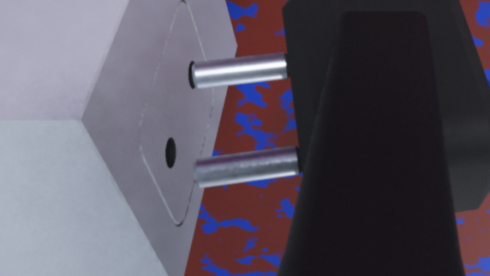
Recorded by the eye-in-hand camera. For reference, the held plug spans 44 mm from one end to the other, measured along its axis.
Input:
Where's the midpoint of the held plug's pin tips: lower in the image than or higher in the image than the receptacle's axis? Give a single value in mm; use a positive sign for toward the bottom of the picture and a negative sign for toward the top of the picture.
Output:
1.7

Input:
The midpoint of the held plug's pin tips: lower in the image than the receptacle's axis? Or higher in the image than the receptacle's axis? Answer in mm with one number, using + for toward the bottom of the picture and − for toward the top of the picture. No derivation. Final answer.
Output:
1.7

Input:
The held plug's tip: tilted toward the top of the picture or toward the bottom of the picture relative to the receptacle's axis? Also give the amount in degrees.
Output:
down, 7.2°

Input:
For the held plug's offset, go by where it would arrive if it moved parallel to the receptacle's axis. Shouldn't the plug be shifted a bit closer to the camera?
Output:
No

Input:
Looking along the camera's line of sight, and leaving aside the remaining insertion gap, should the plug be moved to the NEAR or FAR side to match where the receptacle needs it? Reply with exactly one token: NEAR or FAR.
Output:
FAR

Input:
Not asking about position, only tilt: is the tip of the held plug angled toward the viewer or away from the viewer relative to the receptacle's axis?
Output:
toward

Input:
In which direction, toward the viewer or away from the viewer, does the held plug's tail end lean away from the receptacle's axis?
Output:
away

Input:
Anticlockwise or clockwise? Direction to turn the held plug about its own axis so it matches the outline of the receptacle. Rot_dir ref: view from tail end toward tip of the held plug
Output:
clockwise

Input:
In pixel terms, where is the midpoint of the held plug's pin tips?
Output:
[194, 122]

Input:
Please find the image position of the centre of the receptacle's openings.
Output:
[182, 111]

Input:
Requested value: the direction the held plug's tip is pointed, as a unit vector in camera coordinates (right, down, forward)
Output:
[-0.98, 0.13, -0.16]

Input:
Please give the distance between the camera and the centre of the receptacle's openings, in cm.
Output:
13.5 cm

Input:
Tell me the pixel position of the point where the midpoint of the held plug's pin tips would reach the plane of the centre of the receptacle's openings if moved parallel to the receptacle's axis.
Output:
[134, 122]

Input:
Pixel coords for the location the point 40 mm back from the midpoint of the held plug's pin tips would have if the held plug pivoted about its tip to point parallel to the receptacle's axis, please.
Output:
[456, 122]
